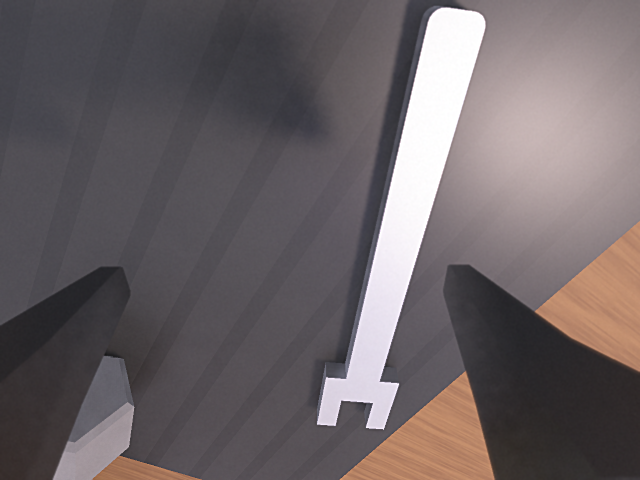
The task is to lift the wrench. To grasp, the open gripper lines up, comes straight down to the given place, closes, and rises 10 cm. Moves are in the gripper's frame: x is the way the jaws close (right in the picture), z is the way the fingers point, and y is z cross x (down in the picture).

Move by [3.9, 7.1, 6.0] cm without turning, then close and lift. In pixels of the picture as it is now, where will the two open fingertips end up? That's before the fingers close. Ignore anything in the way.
[290, 318] and [471, 317]

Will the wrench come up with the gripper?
Yes.

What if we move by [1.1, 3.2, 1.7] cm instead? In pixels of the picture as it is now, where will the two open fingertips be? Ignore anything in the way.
[199, 320] and [449, 319]

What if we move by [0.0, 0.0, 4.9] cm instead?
[177, 199] and [412, 198]

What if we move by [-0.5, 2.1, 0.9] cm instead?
[138, 314] and [413, 313]

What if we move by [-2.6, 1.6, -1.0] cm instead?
[33, 347] and [351, 345]

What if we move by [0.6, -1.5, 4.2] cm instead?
[181, 169] and [438, 167]

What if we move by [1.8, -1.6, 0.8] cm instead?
[189, 213] and [512, 212]

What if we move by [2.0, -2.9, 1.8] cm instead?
[197, 155] and [518, 153]
